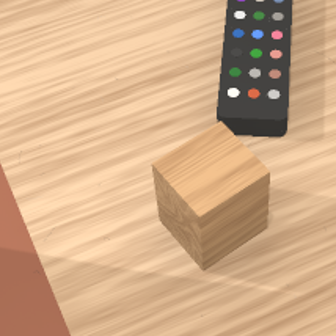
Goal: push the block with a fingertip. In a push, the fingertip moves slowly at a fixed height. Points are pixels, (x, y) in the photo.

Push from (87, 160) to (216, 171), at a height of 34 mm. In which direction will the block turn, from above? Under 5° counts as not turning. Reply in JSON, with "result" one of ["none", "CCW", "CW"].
{"result": "CW"}
